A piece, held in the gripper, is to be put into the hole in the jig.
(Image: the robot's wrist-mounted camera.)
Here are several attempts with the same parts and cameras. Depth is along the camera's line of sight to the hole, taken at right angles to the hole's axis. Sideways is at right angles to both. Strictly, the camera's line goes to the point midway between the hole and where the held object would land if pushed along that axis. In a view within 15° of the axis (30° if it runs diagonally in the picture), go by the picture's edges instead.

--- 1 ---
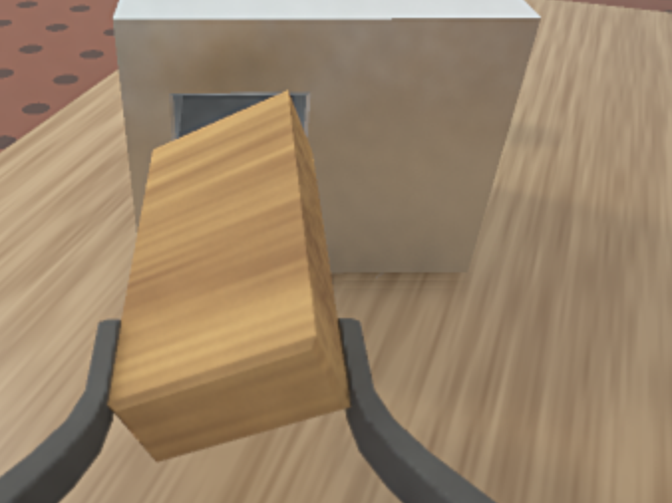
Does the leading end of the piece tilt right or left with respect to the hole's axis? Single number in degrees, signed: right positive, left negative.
1
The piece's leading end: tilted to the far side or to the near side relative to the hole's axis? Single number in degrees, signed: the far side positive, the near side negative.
-1
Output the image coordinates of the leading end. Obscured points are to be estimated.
[232, 148]
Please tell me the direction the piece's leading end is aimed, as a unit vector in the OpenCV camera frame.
[0.01, -0.71, 0.70]

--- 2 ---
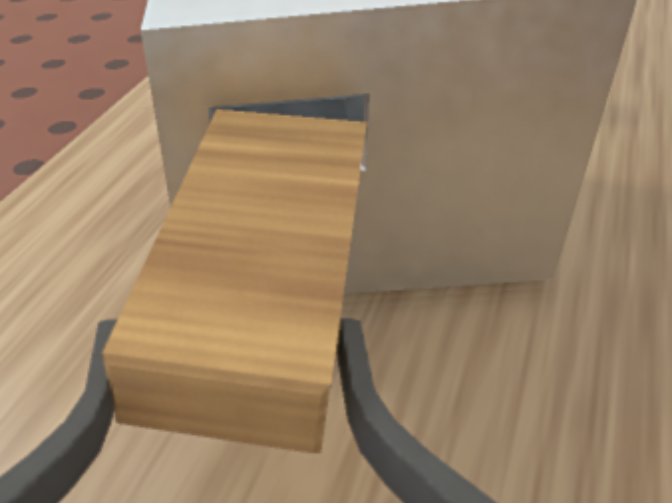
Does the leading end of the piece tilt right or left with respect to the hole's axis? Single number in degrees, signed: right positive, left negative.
12
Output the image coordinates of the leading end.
[289, 146]
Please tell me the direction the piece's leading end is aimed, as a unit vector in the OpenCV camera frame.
[0.20, -0.71, 0.68]

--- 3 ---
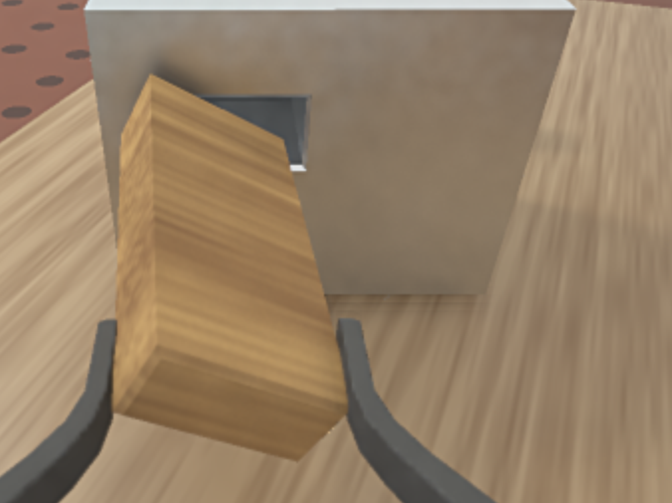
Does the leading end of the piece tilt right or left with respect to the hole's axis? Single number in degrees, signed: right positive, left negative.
-5
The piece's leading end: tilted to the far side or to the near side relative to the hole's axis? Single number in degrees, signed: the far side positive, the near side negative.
-4
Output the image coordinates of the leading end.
[202, 134]
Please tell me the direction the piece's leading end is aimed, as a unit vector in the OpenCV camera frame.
[-0.09, -0.75, 0.66]

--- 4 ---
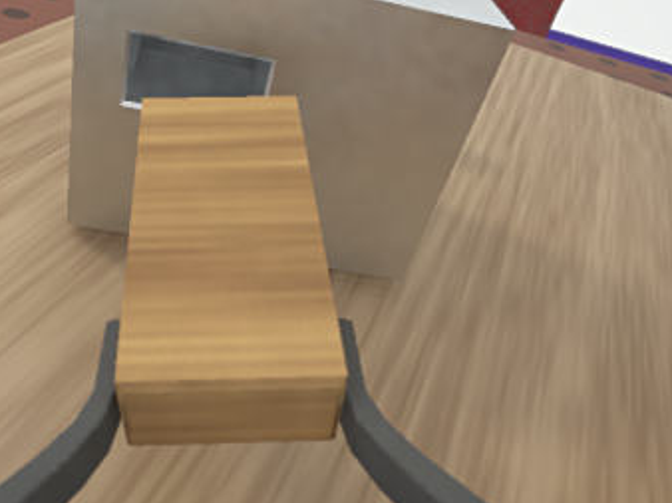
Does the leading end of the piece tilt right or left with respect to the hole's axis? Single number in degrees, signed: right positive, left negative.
-3
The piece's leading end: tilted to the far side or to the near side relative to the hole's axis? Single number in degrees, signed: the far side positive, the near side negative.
-5
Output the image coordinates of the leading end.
[219, 127]
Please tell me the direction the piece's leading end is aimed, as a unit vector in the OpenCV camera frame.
[-0.03, -0.77, 0.64]

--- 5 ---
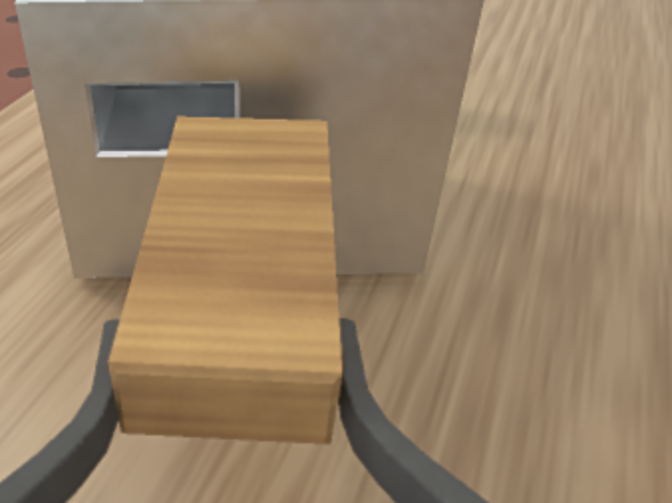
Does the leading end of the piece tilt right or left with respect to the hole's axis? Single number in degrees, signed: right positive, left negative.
4
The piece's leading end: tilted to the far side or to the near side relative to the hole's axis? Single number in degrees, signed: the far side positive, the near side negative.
0
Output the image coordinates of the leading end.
[251, 149]
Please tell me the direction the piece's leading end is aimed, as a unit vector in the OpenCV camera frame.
[0.07, -0.71, 0.70]

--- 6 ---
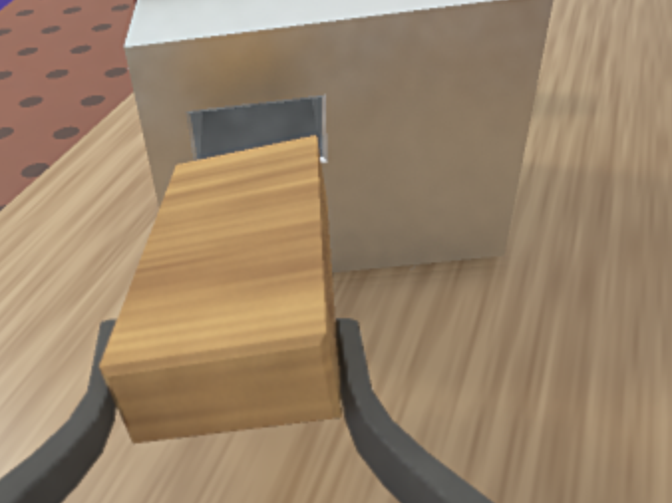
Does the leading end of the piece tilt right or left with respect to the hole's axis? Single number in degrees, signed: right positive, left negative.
4
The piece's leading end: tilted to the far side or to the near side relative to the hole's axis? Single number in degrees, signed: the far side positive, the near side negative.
7
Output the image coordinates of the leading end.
[252, 180]
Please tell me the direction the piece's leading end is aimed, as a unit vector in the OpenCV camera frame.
[0.08, -0.61, 0.79]

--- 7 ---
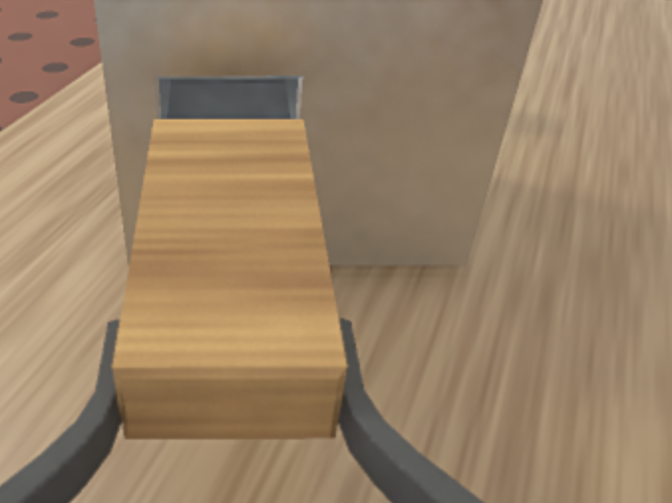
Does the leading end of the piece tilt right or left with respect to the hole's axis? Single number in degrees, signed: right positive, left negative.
0
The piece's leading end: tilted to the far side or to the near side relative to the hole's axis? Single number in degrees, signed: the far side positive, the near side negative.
0
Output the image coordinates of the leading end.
[228, 149]
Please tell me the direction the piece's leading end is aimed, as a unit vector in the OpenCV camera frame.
[0.00, -0.71, 0.71]

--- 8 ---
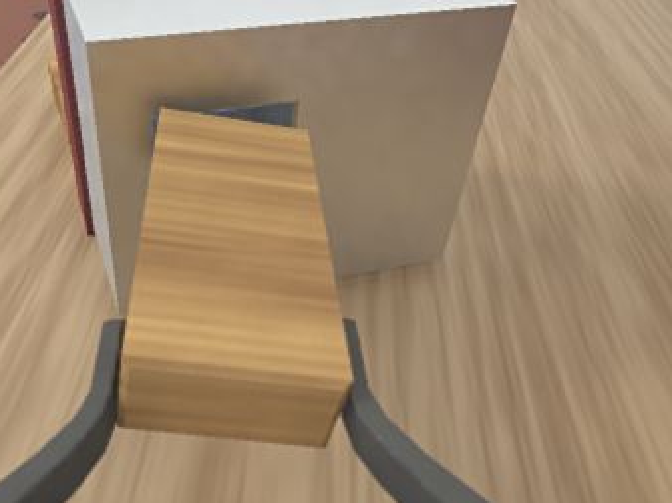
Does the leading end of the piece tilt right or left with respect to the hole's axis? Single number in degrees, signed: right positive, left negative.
14
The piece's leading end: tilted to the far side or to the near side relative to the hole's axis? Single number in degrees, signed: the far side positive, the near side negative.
9
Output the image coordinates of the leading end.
[229, 149]
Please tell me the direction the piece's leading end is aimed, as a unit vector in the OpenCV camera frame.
[0.00, -0.71, 0.71]
